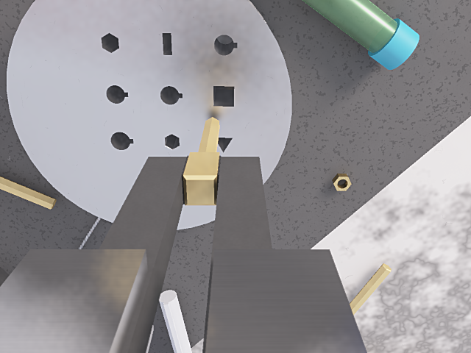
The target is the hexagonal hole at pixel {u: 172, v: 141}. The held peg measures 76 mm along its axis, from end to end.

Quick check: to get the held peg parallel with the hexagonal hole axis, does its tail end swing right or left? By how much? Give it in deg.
1° right

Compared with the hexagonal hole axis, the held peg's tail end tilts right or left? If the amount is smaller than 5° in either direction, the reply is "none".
none

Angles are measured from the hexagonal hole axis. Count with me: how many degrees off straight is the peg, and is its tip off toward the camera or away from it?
2 degrees, away from the camera.

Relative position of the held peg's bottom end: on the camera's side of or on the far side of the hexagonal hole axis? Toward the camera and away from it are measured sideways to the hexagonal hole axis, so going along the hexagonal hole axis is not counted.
Camera's side

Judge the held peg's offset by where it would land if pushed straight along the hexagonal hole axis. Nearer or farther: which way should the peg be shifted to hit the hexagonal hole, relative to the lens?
Farther
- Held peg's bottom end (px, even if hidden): (212, 124)
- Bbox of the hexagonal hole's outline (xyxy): [164, 134, 179, 149]
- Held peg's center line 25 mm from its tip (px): (209, 140)
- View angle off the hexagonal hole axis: 23°
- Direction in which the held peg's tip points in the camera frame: [0.00, -0.39, 0.92]
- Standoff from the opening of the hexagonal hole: 0.63 cm
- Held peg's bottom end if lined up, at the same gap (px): (170, 146)
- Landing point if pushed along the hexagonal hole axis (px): (213, 120)
